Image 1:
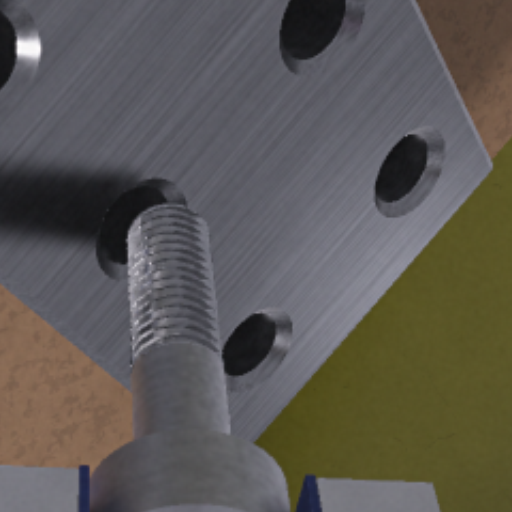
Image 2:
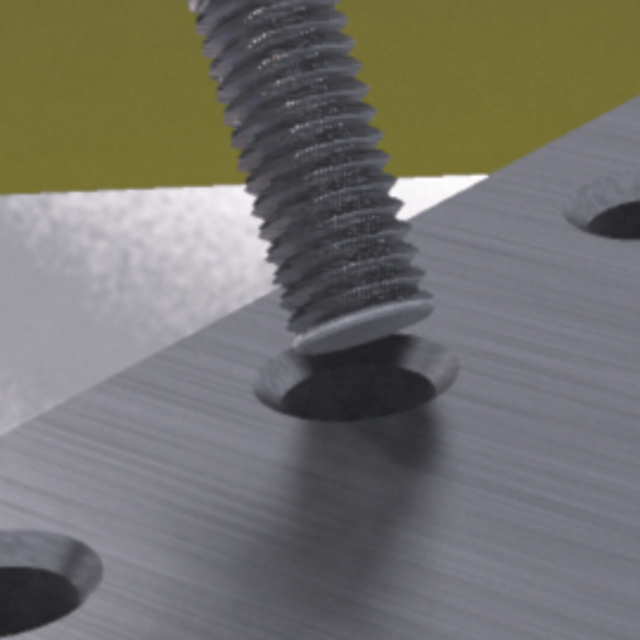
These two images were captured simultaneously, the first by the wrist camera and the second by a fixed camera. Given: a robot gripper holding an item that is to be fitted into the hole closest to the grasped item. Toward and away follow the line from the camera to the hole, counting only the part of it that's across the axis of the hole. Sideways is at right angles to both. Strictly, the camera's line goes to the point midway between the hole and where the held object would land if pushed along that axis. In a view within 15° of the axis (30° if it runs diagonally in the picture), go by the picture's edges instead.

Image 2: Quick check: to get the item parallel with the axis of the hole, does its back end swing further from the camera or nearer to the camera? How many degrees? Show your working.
If it were straight, the item would be seen about 66° from end-on
It's seen about 98° from end-on
Its back end leans 98 - 66 = 32° further from the camera, so its leading end points nearer to the camera
=> 32° nearer

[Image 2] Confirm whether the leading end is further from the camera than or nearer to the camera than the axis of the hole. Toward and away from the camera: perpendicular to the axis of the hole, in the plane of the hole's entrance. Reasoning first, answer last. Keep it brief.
Image 2: leading end at [365, 332], hole at [355, 375]
Image 1: leading end at [168, 235], hole at [142, 231]
Let g be the gap along the axis, d the offset away from image 2's camera, and s the offset to the right in image 2
s ≈ 1.1 mm
In image 2 it looks 3.3 mm out along the axis: 0.91 g + 0.42 d = 3.3
In image 1 it looks 3.3 mm out along the axis: 0.71 g - 0.57 d - 0.41 s = 3.3
Solving: g = 4.2 mm, d = -1.3 mm
=> Nearer

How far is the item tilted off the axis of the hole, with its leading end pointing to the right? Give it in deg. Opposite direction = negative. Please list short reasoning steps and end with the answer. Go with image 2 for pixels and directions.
Leading end at [365, 332]
20 mm back along its center line: [292, 91]
If it were straight, that would be at [342, 89]
The difference has a component of 50.9 px to the left
At about 13.02 px/mm, that's 50.9 / 13.02 = 3.9 mm
Its back end leans asin(3.9 / 20) = 11° that way, so its leading end points to the right
=> 11

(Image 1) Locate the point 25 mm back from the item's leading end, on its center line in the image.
[176, 353]

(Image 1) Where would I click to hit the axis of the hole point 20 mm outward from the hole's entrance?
[228, 293]

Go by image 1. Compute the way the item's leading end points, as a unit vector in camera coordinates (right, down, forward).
[0.01, -0.70, 0.72]

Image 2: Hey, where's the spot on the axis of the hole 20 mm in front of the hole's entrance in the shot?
[332, 138]

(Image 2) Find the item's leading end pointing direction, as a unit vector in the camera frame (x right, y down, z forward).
[0.29, 0.96, -0.08]

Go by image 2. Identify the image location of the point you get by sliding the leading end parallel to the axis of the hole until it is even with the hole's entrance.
[370, 381]

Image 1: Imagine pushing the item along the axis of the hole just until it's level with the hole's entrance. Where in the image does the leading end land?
[151, 223]
